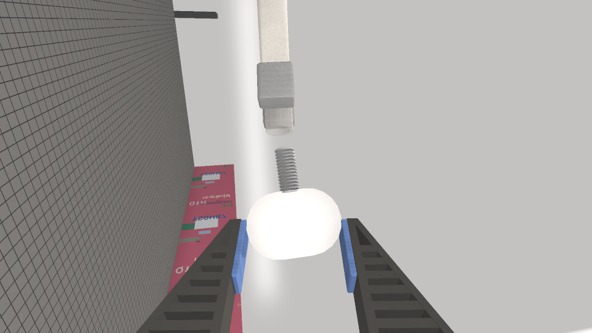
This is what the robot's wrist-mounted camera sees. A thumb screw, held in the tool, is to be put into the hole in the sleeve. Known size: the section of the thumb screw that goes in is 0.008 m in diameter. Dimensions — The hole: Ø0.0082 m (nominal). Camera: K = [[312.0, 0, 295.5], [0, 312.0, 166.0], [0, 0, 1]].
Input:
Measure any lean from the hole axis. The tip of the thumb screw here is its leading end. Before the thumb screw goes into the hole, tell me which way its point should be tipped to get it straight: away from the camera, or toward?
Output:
Away
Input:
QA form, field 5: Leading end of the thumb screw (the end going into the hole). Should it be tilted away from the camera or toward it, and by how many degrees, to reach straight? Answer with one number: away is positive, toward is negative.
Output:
4°
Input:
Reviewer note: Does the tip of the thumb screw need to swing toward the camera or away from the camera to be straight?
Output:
The tip needs to swing 4° away from the camera.
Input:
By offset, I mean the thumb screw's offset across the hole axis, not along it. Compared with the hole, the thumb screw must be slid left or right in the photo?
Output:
Left
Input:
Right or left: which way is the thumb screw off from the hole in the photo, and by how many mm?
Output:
Right, 1.5 mm
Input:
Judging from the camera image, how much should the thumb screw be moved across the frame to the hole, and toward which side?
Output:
1.5 mm toward the left
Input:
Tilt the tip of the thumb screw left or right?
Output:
Right
